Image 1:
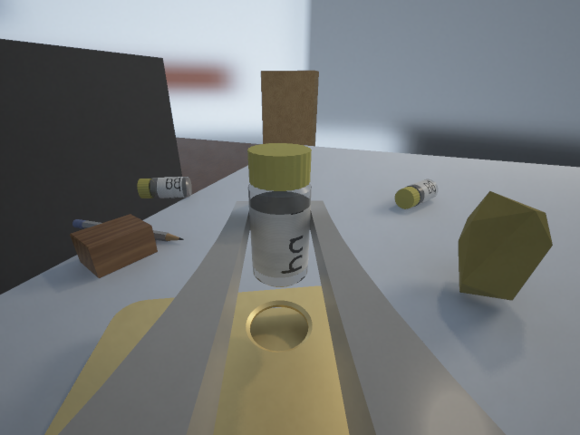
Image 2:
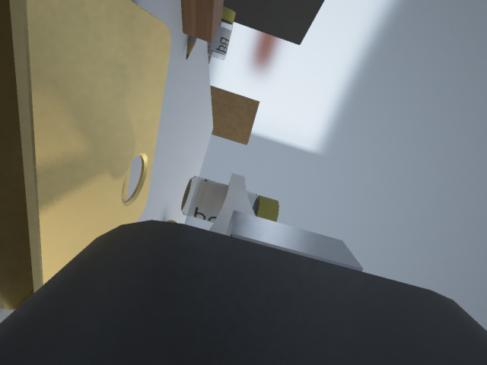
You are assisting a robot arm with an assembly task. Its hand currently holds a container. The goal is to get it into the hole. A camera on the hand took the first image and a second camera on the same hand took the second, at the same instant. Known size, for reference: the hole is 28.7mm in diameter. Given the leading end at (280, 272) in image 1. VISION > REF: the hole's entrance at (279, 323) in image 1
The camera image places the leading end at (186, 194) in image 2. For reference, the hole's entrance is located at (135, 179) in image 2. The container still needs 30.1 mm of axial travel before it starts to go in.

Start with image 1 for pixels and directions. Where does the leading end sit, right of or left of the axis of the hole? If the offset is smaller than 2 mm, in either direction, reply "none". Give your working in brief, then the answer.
Leading end at (280, 272), hole at (279, 323)
Gap along the axis ≈ 30.1 mm
Pushed straight in, it lands at (280, 322)
Its miss has a component of 1.5 px right
Scale that way ≈ 2.04 px/mm
Offset = 1.5 / 2.04 = 0.7 mm
Answer: none
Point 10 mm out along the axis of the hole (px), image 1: (279, 308)
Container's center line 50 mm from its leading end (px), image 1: (279, 161)
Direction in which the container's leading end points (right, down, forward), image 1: [-0.01, 0.90, 0.43]
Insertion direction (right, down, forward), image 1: [-0.01, 0.90, 0.43]
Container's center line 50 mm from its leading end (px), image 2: (265, 216)
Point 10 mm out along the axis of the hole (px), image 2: (152, 184)
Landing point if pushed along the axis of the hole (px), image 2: (136, 180)
